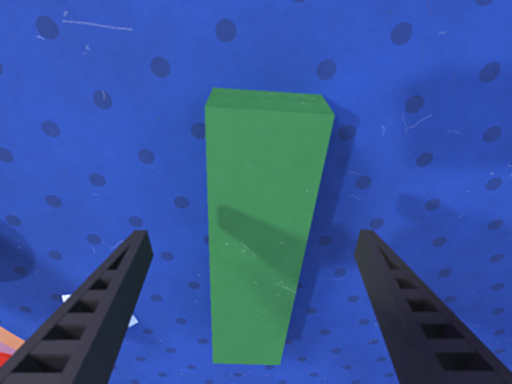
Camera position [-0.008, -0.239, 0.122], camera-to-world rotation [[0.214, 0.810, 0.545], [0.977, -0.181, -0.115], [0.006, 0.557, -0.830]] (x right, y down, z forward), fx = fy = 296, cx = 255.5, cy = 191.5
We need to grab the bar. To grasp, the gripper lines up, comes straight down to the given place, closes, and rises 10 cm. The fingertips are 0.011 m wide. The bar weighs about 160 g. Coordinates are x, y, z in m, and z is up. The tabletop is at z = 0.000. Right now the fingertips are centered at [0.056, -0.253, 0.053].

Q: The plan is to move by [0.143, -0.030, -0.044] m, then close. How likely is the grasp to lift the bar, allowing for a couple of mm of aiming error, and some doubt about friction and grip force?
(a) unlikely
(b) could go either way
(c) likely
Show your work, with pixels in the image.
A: Open fingertips: [211, 349] and [302, 349]
Their height above the table: 0.009 m
Way in: clear.
Between the pads: nothing. They close 0.004 m to the side of it.
Answer: a
